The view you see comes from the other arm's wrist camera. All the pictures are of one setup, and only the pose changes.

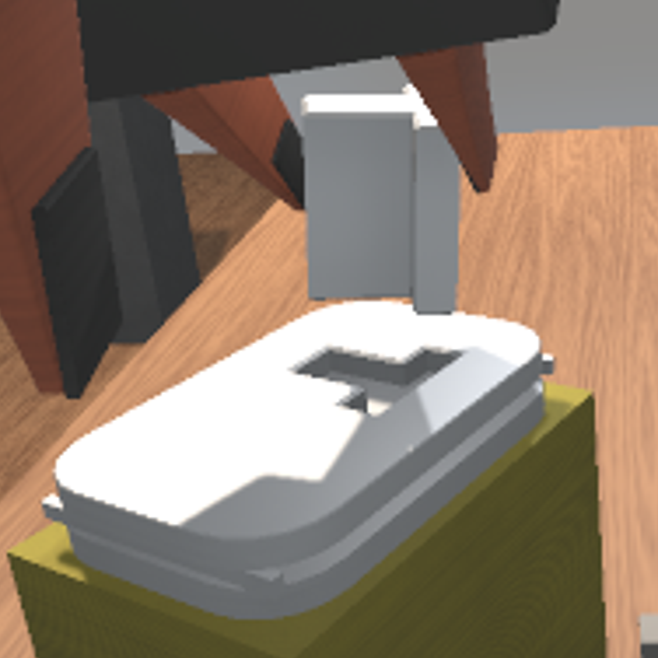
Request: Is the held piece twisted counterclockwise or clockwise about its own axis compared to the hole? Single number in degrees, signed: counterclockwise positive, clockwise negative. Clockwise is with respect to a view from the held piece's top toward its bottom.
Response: +41
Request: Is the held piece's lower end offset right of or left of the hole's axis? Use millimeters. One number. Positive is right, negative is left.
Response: +6.3
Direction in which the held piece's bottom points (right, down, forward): [-0.04, 0.90, 0.43]
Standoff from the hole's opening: 20.2 mm

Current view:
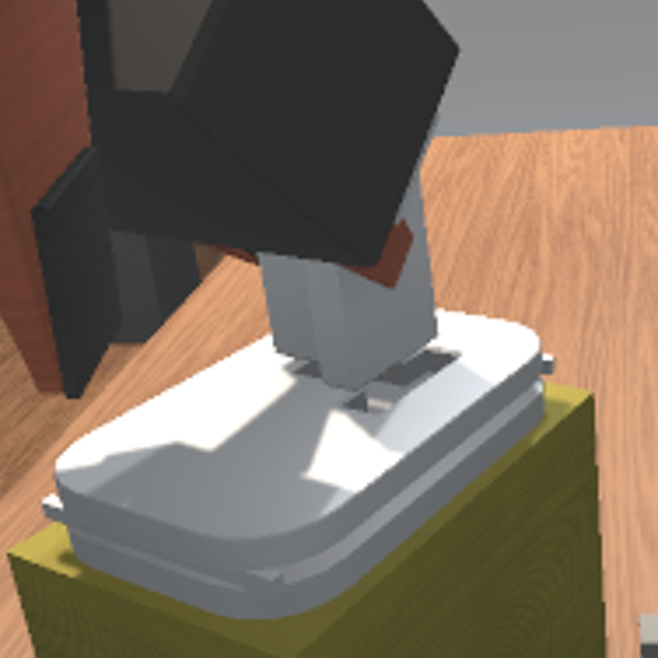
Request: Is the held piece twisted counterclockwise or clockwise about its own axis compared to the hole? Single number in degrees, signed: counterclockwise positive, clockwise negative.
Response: 0
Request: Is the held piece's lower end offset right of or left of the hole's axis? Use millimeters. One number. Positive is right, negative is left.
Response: -4.1
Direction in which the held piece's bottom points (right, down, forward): [0.09, 0.93, 0.36]
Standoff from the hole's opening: 2.3 mm

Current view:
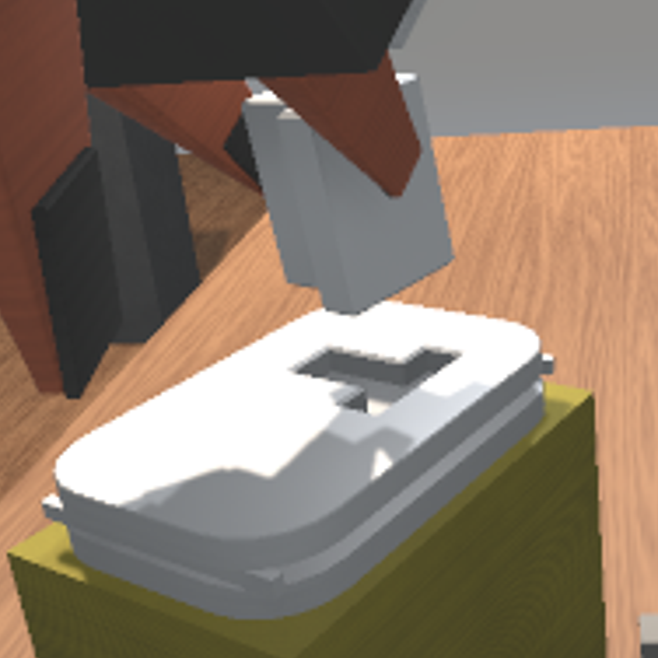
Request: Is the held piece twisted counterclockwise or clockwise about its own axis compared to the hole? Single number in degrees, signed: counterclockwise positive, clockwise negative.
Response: -7
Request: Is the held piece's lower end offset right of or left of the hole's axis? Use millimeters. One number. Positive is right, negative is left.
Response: +1.0
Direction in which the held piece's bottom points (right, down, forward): [0.17, 0.91, 0.37]
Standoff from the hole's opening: 24.4 mm

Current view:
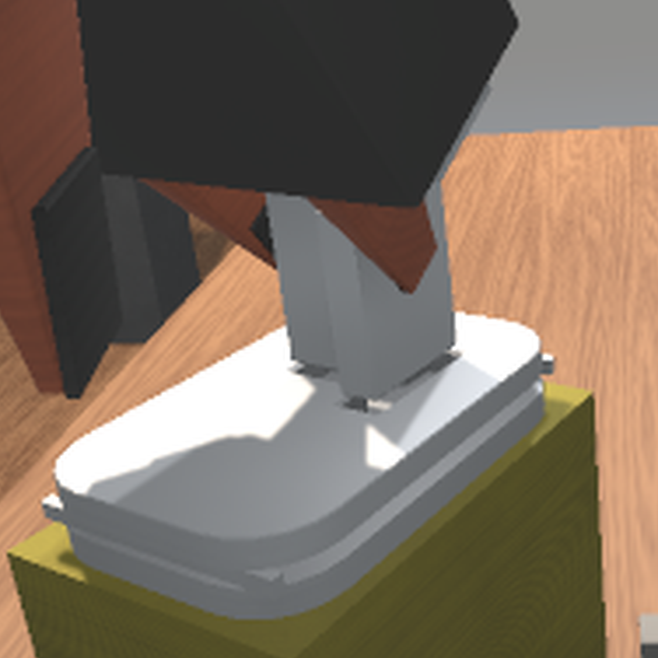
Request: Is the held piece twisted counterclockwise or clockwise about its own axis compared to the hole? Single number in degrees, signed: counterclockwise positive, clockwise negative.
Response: 0
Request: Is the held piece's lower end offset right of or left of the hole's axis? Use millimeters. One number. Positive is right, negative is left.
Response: 0.0
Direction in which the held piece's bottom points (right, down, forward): [0.08, 0.92, 0.37]
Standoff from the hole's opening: 1.5 mm

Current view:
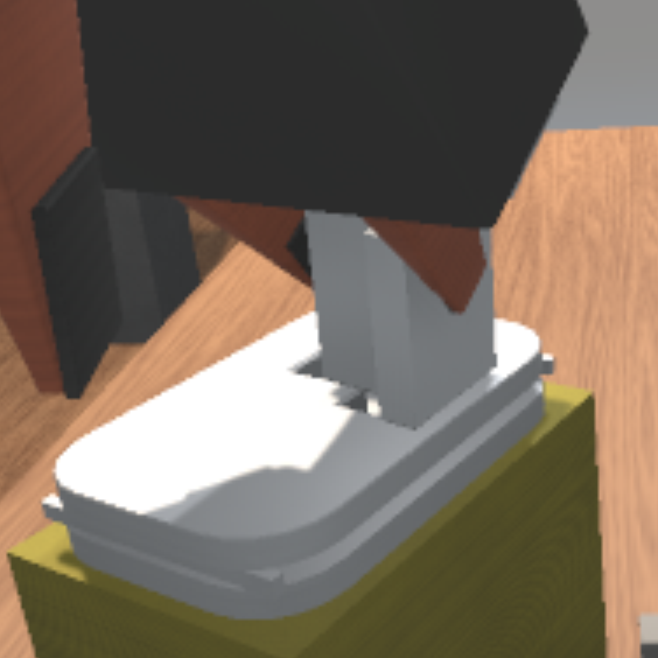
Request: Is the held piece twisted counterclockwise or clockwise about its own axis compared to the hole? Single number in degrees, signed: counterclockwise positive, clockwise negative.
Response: +1
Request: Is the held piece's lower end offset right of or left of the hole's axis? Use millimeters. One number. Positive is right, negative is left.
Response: +8.0
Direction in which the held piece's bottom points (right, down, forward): [0.04, 0.91, 0.40]
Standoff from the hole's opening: 1.0 mm

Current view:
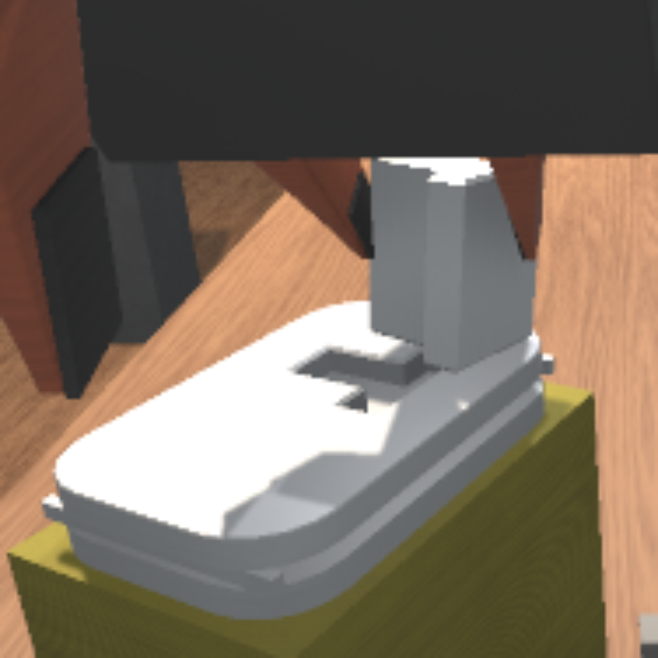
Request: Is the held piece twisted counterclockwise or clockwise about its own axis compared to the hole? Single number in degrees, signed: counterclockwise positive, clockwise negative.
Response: -1
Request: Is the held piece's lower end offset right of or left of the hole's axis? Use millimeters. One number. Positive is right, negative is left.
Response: +19.9
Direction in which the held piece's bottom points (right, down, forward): [-0.05, 0.95, 0.31]
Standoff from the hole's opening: 3.3 mm
